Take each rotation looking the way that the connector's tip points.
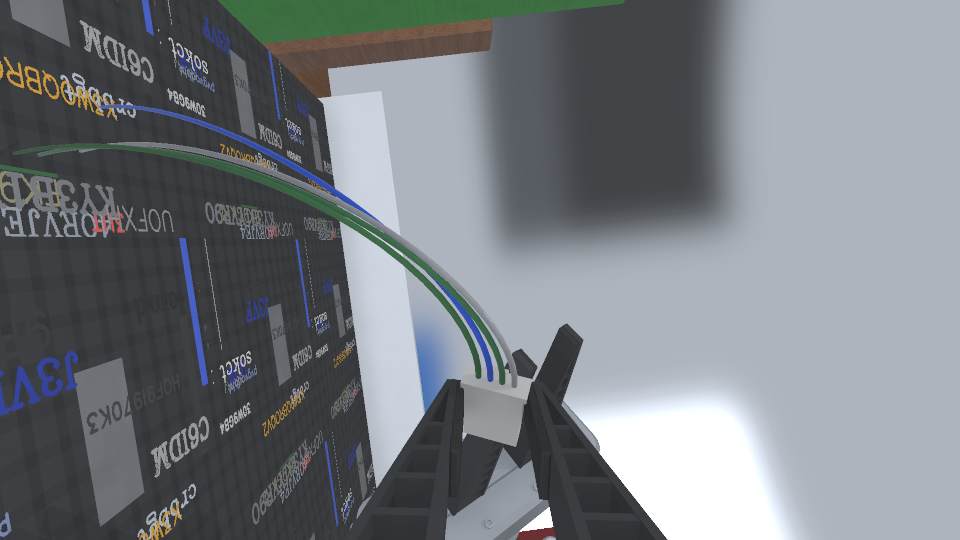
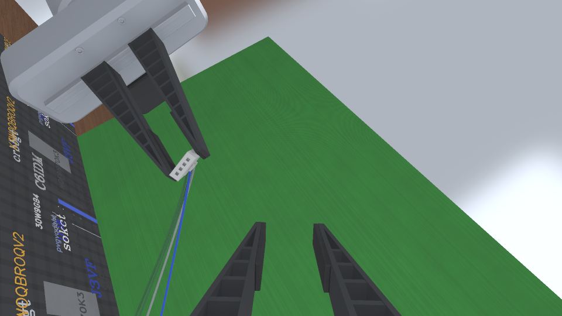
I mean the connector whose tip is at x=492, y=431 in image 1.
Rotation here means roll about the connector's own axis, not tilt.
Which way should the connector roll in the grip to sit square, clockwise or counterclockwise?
counterclockwise

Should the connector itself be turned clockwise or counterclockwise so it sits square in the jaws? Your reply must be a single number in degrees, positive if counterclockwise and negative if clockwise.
15
